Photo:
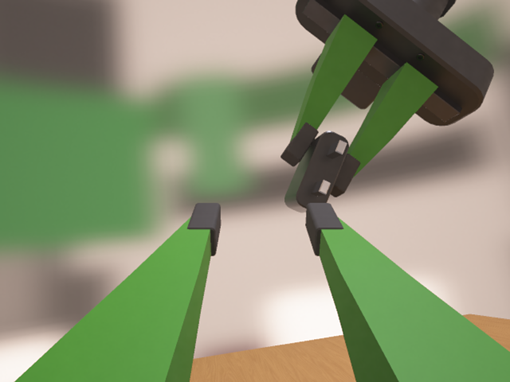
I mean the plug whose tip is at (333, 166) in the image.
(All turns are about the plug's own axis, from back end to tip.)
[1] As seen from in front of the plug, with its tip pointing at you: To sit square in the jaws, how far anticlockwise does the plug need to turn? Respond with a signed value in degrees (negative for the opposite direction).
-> -12

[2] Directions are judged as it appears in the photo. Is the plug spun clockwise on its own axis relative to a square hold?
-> no
